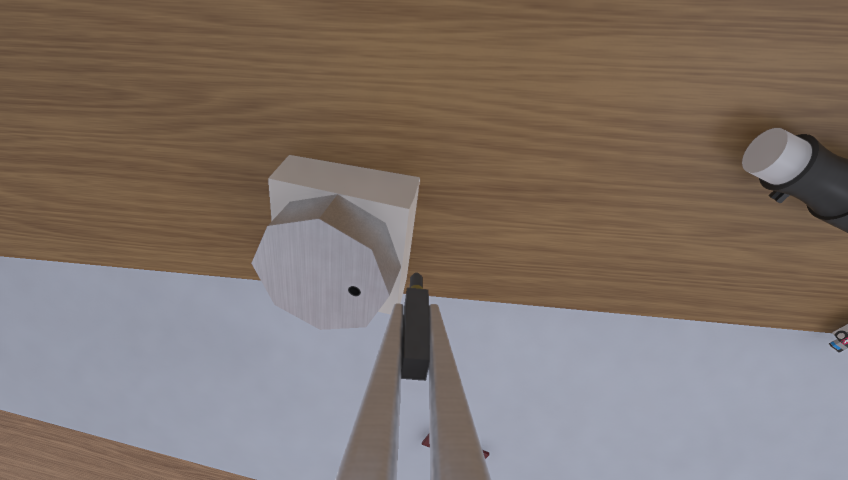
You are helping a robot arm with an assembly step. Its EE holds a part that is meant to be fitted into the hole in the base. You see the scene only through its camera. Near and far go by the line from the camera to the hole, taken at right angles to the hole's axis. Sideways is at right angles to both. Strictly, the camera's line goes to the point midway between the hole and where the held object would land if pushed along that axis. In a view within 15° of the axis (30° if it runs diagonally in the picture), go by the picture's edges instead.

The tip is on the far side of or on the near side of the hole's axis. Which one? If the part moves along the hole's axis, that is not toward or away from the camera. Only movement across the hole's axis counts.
Near side

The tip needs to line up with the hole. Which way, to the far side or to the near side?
Far side

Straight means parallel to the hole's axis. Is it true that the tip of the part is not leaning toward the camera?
Yes

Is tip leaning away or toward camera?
away

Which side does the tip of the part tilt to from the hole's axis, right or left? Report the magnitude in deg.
Left, 11.1 degrees

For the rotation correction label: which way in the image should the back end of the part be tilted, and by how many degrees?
Left, 11.1°

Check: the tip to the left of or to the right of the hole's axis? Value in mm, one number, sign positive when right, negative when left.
19.7

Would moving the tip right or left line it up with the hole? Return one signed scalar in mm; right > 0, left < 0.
-19.7

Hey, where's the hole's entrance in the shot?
[354, 291]

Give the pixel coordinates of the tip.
[416, 275]

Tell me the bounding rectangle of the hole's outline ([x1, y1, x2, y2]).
[348, 286, 360, 296]

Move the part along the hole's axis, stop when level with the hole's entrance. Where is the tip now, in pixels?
[417, 272]
